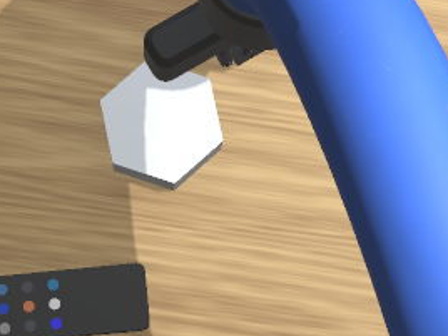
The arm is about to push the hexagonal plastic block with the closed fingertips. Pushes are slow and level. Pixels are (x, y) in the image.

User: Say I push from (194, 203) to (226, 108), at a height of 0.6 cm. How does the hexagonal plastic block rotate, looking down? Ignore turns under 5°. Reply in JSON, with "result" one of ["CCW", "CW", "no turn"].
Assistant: {"result": "CCW"}
